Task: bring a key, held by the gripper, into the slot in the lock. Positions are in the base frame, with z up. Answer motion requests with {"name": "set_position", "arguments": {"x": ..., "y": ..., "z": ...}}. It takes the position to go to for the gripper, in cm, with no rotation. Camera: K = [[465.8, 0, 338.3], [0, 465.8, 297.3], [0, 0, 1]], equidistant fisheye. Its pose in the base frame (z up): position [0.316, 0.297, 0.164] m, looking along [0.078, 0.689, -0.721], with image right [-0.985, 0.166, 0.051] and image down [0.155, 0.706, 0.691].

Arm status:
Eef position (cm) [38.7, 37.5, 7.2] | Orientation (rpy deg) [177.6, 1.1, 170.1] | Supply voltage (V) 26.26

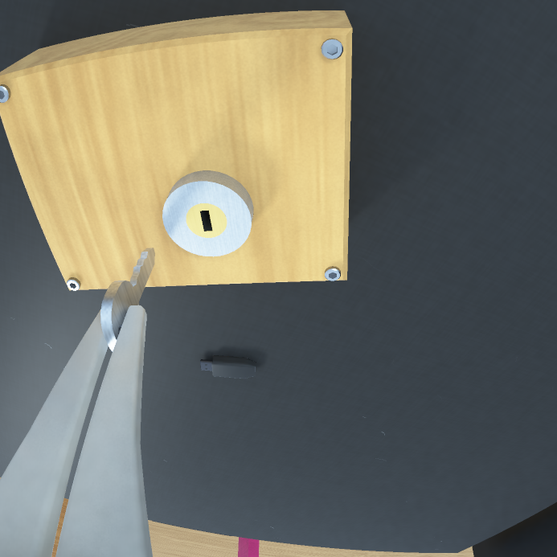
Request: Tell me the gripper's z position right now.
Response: 7.2
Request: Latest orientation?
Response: [177.6, 1.1, 170.1]
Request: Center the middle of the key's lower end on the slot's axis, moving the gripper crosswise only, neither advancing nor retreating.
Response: {"name": "set_position", "arguments": {"x": 36.4, "y": 36.8, "z": 7.2}}
